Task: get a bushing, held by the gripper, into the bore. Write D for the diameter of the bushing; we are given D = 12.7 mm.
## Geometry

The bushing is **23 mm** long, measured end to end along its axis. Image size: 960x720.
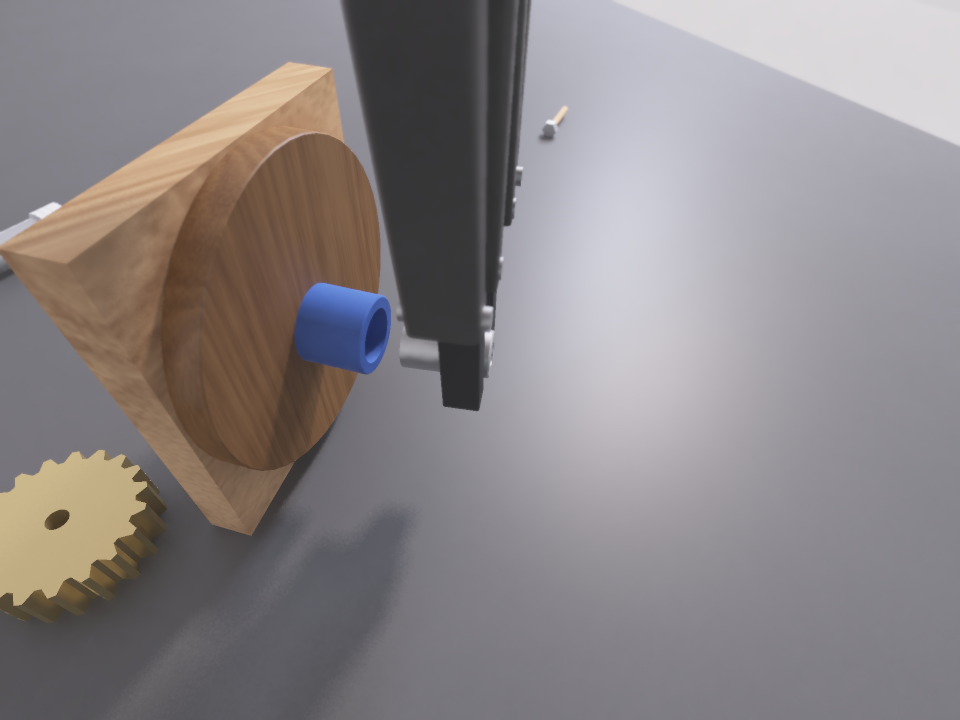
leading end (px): (406, 343)
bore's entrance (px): (376, 335)
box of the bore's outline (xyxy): [364, 307, 387, 362]
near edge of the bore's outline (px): (366, 333)
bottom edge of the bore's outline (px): (370, 362)
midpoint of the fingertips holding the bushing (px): (470, 368)
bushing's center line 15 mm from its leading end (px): (461, 350)
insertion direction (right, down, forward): [-0.97, -0.21, 0.14]
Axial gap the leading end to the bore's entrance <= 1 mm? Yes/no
no
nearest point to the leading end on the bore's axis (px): (405, 341)
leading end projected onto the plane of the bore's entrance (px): (378, 337)
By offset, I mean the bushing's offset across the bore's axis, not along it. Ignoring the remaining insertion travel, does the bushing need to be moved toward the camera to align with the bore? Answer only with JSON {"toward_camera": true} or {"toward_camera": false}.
{"toward_camera": true}
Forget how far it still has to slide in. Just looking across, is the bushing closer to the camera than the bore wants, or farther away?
farther away
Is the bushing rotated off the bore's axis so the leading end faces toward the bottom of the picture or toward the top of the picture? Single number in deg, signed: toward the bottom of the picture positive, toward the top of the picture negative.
5
